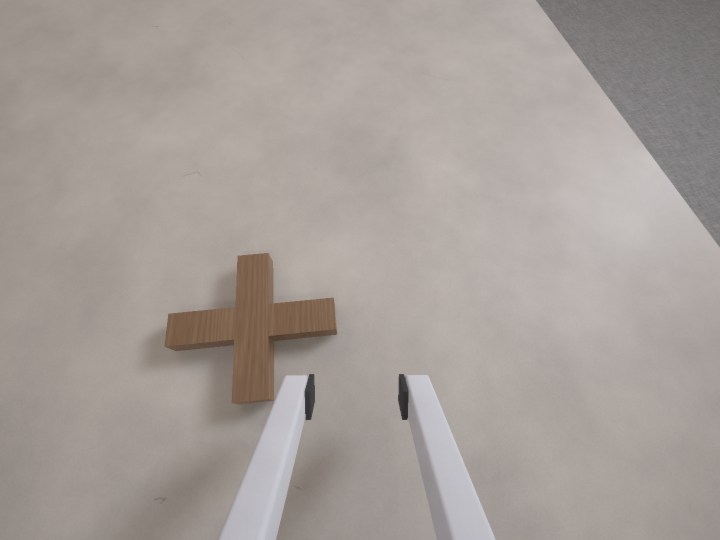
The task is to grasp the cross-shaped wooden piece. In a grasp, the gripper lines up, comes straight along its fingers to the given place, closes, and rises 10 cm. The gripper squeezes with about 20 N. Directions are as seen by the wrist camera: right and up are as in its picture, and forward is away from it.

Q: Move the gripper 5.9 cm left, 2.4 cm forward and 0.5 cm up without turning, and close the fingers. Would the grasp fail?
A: No.

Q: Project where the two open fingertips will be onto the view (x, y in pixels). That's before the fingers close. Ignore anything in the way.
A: (209, 363) and (282, 363)

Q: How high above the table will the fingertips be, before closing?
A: 1.3 cm

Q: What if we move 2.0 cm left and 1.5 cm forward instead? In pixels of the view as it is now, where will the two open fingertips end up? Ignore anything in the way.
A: (280, 377) and (356, 377)

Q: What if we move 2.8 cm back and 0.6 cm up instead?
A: (305, 397) and (406, 396)

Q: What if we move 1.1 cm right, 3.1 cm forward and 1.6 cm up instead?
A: (341, 339) and (411, 339)

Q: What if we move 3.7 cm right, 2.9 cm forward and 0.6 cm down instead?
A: (388, 380) and (458, 380)
